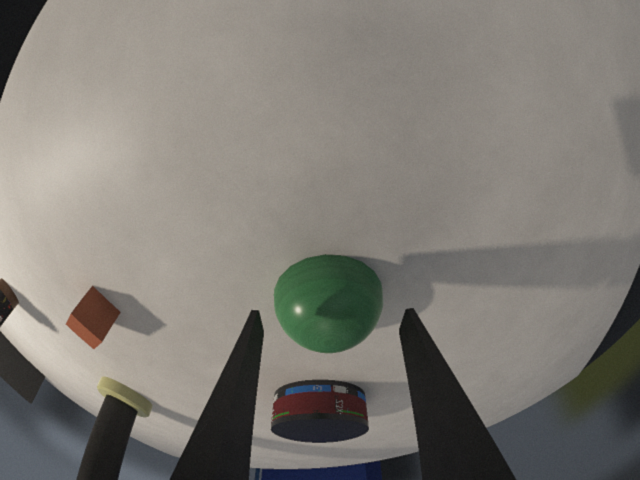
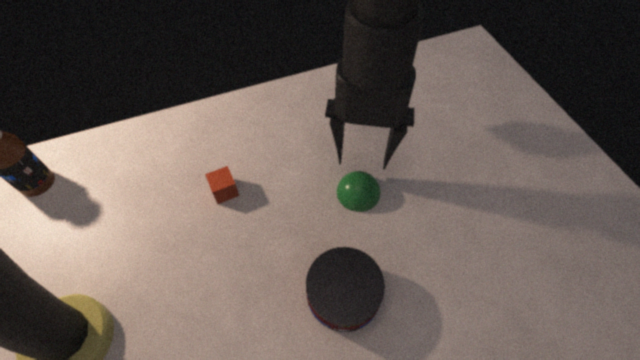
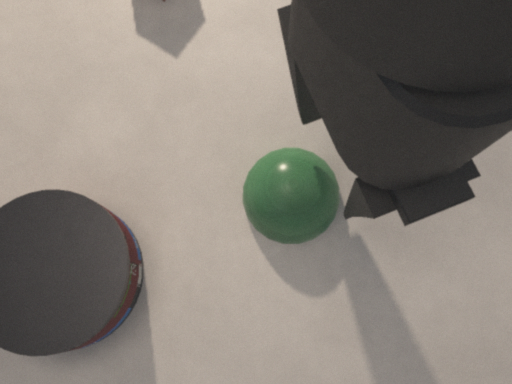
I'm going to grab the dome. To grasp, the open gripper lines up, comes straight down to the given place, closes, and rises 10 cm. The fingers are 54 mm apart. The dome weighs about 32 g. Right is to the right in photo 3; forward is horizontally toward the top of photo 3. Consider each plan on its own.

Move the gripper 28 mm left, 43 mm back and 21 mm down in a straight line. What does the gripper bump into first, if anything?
The dome

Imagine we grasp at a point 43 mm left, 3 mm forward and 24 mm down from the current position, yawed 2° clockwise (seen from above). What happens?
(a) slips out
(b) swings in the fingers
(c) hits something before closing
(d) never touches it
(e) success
c

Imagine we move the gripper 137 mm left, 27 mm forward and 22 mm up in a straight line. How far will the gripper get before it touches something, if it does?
All the way

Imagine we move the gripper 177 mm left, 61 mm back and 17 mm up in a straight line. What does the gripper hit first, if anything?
Nothing
